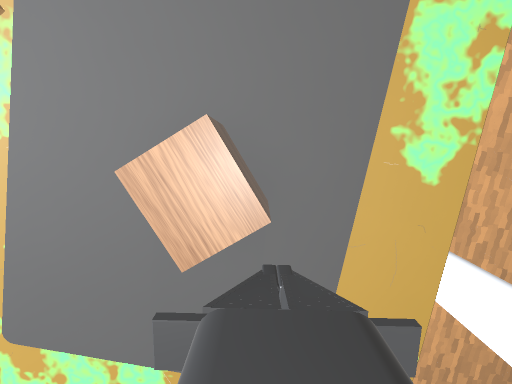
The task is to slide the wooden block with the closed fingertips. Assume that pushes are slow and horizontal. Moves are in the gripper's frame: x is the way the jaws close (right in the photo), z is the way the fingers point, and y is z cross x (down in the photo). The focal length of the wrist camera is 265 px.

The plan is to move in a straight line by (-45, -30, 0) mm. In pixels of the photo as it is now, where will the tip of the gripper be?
(203, 229)

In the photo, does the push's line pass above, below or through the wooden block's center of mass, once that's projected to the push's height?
Below it

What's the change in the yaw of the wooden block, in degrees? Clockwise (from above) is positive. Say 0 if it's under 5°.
29

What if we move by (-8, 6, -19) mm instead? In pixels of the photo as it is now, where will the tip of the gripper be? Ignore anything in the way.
(263, 303)

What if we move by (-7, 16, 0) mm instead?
(264, 301)

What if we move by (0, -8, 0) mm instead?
(276, 266)

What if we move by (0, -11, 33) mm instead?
(273, 242)

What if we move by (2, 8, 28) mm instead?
(276, 270)

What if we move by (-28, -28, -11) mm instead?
(230, 240)
